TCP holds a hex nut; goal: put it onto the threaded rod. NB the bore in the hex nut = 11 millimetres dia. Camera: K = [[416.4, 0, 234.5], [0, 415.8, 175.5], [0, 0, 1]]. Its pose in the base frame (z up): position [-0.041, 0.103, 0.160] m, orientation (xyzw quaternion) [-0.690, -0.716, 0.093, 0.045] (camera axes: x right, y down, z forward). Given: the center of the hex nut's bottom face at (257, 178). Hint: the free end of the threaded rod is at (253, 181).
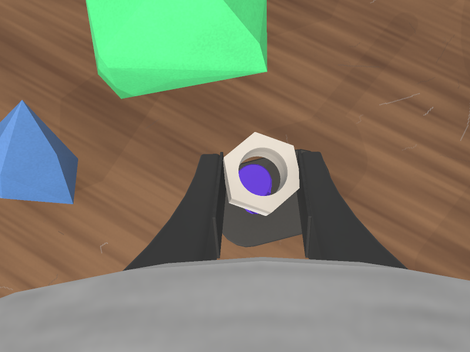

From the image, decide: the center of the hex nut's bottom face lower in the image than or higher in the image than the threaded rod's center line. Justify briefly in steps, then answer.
Leading end at (257, 178), threaded rod at (253, 181)
Gap along the axis ≈ 10.7 mm
Pushed straight on, it lands at (258, 186)
Its miss has a component of 4.9 px toward the bottom of the picture
Scale that way ≈ 3.69 px/mm
Offset = 4.9 / 3.69 = 1.3 mm
=> lower

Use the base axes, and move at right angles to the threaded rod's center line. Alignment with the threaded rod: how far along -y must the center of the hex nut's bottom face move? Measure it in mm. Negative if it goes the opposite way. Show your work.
Move right ≈ -1.3 mm, along [-0.04, 1.00, 0.00]
Move toward the bottom of the picture ≈ -1.3 mm, along [1.00, 0.04, 0.00]
y: -1.3 × 1.0 + -1.3 × 0.04 = -1.4 mm
=> +1.4

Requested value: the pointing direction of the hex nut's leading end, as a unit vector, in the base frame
[0.00, -0.15, -0.99]

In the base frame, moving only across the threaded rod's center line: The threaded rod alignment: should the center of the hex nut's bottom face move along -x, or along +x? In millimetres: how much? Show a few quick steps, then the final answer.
Move right ≈ -1.3 mm, along [-0.04, 1.00, 0.00]
Move toward the bottom of the picture ≈ -1.3 mm, along [1.00, 0.04, 0.00]
x: -1.3 × -0.04 + -1.3 × 1.0 = -1.2 mm
=> -x, 1.2 mm

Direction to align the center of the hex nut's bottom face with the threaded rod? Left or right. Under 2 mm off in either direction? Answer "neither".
neither

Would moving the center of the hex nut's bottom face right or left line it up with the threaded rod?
left

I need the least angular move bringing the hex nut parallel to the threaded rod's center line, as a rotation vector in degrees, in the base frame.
[8, 0, 0]

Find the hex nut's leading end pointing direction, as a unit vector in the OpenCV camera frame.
[-0.08, 0.19, 0.98]

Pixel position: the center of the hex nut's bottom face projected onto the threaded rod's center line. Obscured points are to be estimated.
(252, 173)

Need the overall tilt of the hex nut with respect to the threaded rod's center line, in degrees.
8°
